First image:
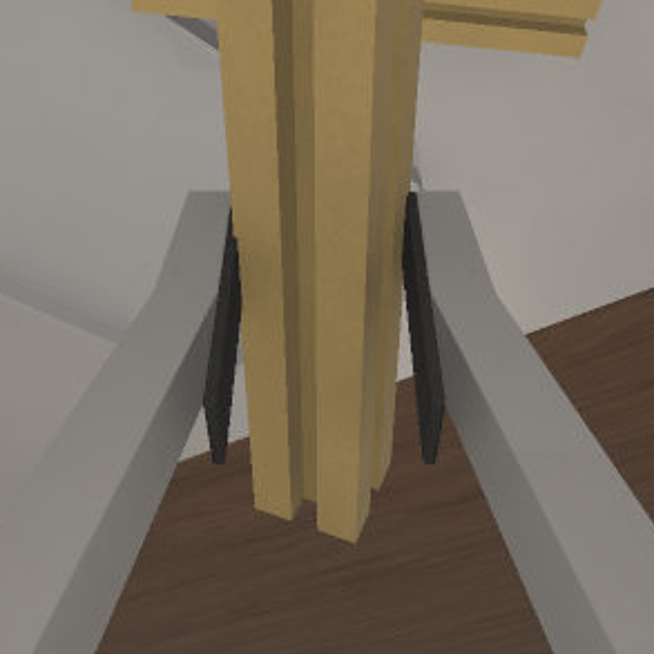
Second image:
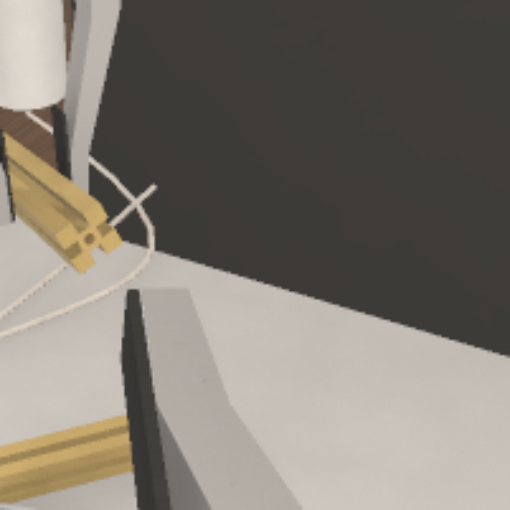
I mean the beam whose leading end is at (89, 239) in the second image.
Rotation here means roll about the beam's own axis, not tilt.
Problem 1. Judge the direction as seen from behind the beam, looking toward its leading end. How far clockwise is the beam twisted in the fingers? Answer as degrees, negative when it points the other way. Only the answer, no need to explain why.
22

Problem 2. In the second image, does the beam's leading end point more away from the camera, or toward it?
toward

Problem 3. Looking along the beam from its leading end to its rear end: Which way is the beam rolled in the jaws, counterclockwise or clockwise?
counterclockwise

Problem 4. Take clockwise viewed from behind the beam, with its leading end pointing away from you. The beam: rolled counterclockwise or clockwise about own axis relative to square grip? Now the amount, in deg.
clockwise, 22°

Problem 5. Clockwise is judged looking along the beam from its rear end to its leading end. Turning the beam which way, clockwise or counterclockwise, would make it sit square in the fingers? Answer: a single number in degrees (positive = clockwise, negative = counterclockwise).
-22
